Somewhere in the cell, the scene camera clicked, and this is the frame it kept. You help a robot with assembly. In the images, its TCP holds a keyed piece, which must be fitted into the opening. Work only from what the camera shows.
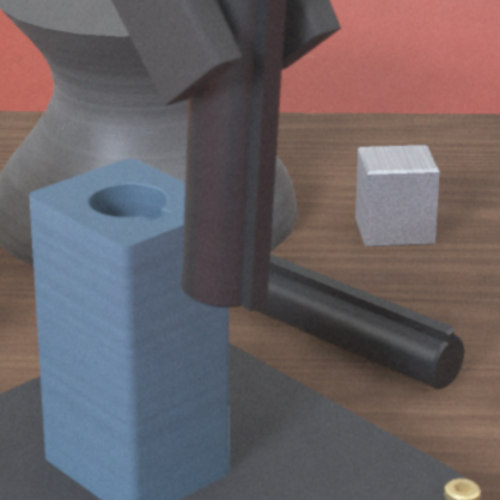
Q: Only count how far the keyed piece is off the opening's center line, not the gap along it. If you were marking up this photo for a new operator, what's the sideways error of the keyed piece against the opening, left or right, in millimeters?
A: Right, 13.7 mm
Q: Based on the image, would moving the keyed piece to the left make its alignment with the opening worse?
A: No
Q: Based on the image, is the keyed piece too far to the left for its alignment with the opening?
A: No
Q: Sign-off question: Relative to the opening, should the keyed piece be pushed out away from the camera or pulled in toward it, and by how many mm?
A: Out away from the camera, 35.3 mm
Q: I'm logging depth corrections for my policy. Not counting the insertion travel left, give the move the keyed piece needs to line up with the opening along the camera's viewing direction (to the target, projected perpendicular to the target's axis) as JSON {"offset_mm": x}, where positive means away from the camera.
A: {"offset_mm": 35.3}
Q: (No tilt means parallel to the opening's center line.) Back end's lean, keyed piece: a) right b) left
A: a
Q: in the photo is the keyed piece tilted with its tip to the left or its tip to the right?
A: left
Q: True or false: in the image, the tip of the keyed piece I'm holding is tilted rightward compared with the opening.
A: False
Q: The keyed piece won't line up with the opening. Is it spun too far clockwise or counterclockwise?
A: It's spun 2° too far clockwise.
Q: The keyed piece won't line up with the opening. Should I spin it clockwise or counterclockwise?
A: Spin it 2° counterclockwise.
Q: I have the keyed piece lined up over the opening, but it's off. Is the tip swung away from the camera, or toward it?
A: Toward the camera.
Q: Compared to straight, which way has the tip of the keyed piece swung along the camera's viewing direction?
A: Toward the camera
